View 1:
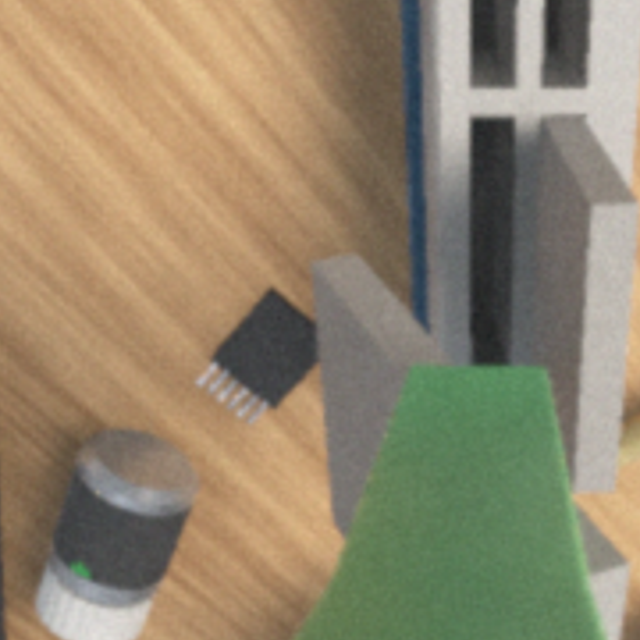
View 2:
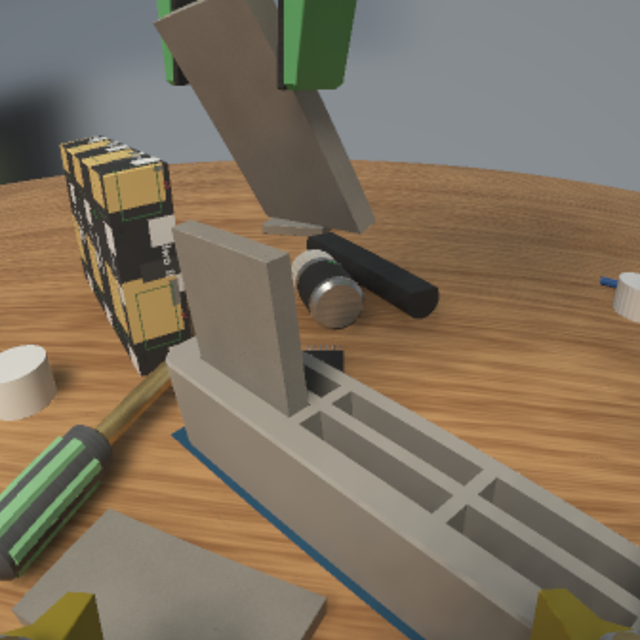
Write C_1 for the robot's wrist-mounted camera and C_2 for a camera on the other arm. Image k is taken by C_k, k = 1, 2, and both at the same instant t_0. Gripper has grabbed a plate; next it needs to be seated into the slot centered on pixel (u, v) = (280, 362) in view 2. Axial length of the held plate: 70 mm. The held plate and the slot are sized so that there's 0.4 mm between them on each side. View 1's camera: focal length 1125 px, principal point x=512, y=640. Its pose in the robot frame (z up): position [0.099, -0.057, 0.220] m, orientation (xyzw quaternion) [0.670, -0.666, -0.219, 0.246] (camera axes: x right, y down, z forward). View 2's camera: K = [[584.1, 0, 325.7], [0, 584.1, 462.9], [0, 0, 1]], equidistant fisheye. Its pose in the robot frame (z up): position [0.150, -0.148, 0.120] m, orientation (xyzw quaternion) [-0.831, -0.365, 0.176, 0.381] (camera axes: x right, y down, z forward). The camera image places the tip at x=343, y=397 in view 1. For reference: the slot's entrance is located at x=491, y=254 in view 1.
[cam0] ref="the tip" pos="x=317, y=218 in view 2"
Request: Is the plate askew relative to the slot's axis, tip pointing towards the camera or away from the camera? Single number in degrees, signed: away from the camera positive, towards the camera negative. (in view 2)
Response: 8
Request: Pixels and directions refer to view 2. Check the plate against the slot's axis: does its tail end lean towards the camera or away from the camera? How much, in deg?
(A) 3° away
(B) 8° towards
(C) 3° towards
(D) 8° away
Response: B
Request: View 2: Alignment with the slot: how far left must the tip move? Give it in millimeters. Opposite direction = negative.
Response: 15.2
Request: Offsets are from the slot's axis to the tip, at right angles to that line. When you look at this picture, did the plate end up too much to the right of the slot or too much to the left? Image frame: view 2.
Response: right
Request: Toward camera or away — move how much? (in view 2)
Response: 21.5 mm toward the camera.
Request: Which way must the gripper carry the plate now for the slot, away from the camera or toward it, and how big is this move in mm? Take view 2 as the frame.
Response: Toward the camera, 21.5 mm.
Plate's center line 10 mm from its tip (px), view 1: x=368, y=433
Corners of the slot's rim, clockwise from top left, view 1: x=469, y=115, x=516, y=115, x=511, y=374, x=470, y=375
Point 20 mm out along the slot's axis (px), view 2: x=271, y=300
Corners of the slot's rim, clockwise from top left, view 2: x=228, y=342, x=247, y=332, x=341, y=385, x=321, y=397
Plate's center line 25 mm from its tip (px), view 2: x=280, y=146
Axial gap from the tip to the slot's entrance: 34.2 mm
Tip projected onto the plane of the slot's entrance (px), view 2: x=326, y=319
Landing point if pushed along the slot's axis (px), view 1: x=342, y=305
